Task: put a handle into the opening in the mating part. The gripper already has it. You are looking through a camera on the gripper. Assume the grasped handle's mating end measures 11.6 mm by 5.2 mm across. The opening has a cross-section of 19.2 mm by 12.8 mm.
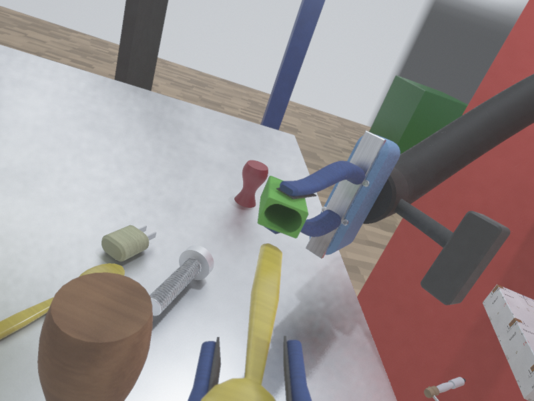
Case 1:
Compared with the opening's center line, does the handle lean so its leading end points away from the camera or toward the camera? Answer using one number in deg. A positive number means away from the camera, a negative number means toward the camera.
1
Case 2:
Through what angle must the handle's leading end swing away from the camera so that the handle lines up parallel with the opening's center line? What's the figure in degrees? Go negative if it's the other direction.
-1
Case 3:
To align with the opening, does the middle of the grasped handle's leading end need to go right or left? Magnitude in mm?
Right, 5.5 mm
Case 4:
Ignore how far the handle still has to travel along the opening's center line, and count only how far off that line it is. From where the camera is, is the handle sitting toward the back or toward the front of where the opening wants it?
back
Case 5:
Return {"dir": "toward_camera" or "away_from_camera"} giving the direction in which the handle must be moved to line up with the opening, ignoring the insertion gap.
{"dir": "toward_camera"}
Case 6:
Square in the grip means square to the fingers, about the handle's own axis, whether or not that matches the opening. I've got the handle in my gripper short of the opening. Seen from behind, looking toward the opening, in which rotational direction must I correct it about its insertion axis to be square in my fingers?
Counter-clockwise
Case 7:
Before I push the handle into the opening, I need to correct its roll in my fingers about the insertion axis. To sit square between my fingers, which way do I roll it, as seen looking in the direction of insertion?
Counterclockwise
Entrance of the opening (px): (282, 218)
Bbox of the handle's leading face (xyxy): [265, 243, 278, 252]
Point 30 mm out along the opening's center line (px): (284, 246)
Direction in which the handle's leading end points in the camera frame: [0.07, -0.32, 0.94]
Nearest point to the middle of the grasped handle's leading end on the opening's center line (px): (282, 220)
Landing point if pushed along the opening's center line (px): (271, 245)
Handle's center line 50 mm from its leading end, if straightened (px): (270, 308)
